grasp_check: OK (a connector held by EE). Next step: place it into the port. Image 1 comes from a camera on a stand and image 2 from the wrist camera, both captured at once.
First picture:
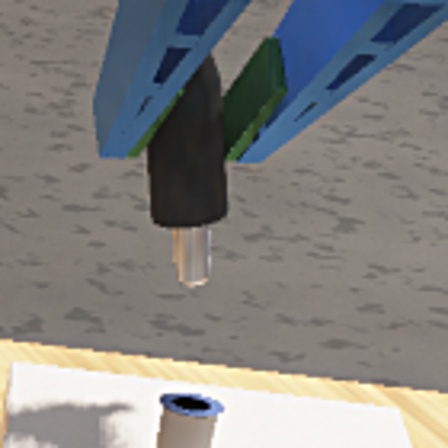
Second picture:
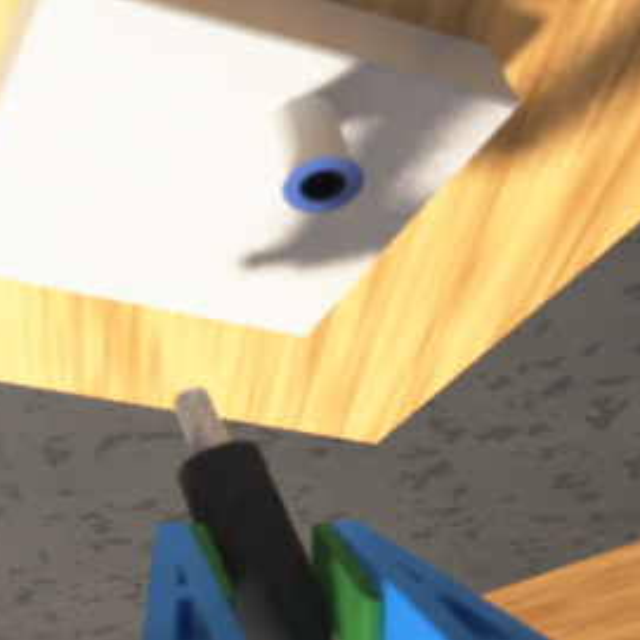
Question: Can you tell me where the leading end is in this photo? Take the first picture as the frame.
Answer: (194, 281)
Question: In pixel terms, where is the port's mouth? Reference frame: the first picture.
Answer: (191, 404)
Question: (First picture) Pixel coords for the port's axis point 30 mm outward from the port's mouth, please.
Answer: (230, 203)
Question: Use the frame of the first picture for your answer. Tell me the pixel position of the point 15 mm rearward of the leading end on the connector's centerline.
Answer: (188, 190)
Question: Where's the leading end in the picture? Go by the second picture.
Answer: (189, 393)
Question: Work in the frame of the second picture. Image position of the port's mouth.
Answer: (322, 185)
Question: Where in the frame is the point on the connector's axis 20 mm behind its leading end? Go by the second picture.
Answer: (243, 526)
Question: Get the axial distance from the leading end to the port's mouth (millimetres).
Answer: 6.8
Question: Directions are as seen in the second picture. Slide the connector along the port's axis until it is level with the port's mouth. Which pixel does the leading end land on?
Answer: (183, 352)
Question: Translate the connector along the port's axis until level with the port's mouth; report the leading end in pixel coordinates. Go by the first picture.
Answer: (186, 322)
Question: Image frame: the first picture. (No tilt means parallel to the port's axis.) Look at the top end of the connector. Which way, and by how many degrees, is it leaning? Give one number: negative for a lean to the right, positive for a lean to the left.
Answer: +13°
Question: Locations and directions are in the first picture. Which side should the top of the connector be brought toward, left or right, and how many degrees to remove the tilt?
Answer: Right, 13°
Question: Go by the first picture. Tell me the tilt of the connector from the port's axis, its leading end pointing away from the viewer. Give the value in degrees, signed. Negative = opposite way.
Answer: 5
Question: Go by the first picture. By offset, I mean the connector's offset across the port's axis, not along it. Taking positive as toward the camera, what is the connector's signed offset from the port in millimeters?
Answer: -38.6 mm
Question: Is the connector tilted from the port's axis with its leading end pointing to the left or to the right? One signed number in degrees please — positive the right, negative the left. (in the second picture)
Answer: -14
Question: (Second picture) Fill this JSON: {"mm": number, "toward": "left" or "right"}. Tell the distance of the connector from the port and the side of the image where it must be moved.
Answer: {"mm": 22.1, "toward": "right"}
